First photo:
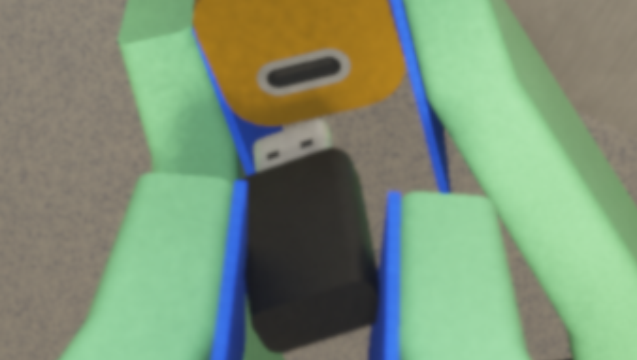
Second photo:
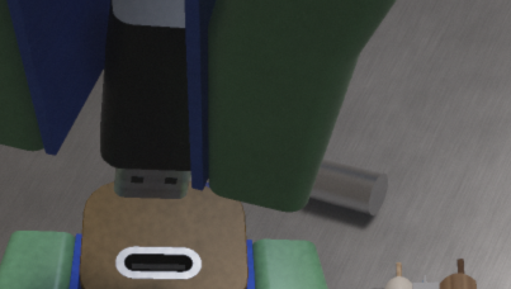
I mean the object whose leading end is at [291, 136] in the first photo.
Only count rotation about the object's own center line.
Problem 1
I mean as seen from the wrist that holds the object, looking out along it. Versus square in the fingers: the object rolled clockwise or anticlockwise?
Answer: Anticlockwise
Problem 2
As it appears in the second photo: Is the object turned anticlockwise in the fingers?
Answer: Yes
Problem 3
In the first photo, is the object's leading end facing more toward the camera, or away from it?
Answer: Away
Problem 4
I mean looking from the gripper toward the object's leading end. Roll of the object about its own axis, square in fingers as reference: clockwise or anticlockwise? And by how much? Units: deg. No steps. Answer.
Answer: Anticlockwise, 23 degrees
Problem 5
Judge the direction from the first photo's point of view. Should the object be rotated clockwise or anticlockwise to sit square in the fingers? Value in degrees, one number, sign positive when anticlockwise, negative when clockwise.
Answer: -23
